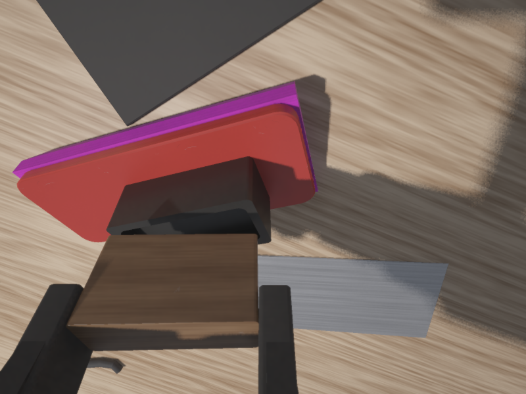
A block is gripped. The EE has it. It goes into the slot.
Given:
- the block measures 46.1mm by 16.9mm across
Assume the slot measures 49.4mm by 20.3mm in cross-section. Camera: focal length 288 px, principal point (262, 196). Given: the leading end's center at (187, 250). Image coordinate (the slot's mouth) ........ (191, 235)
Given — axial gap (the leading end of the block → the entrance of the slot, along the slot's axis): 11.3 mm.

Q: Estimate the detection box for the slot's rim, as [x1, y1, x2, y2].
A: [117, 206, 261, 258]
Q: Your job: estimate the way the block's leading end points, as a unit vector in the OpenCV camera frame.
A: [-0.03, -0.68, 0.73]
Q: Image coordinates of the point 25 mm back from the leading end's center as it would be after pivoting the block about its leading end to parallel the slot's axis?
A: (172, 331)
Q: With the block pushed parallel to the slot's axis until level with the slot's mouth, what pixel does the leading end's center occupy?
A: (192, 223)
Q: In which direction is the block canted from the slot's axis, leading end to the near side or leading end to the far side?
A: Far side
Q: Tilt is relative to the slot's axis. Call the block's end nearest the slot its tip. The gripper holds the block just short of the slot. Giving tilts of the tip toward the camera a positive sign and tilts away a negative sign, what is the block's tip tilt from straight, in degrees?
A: -5°
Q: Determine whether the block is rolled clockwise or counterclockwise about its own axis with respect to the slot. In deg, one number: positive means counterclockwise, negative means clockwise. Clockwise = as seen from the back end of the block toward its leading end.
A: -17
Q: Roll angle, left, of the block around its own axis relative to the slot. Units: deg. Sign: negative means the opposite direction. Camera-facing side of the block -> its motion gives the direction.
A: -17
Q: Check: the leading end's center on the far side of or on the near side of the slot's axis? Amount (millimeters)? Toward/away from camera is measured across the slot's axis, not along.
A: Near side, 8.3 mm
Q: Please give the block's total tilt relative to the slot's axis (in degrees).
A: 5 degrees
